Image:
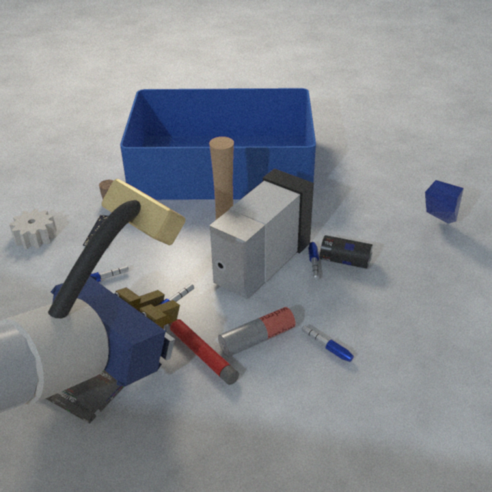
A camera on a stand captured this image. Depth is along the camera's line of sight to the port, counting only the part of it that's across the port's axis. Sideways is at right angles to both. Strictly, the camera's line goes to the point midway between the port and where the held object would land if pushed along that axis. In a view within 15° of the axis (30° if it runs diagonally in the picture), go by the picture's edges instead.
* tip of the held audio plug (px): (192, 285)
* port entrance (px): (220, 265)
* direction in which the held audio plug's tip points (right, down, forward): [0.66, -0.49, 0.57]
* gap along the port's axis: 41 mm
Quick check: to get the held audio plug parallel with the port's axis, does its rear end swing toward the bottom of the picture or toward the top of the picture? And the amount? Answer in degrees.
4.2° down
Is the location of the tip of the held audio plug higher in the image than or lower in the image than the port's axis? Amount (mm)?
3 mm higher
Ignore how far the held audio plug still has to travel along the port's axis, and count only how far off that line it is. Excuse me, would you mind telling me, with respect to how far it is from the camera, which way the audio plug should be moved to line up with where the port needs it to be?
Farther from the camera
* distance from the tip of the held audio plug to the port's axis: 5 mm
